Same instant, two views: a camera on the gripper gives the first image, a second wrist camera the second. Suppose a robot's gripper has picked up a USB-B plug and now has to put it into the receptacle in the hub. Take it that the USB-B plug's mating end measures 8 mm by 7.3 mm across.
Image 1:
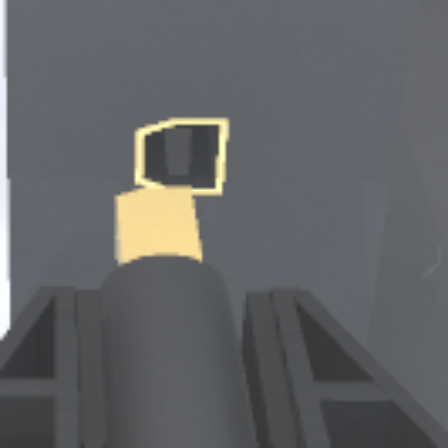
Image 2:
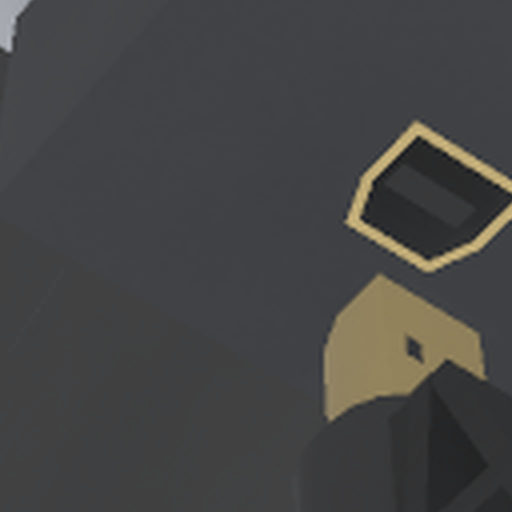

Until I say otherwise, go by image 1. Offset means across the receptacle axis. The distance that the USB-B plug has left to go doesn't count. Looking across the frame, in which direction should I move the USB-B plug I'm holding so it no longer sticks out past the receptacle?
To the right.
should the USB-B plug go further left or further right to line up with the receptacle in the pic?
further right
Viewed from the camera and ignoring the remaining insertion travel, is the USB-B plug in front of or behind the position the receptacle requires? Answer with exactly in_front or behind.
in_front
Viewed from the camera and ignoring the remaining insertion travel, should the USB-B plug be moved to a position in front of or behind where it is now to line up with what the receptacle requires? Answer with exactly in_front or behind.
behind
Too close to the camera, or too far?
Too close.
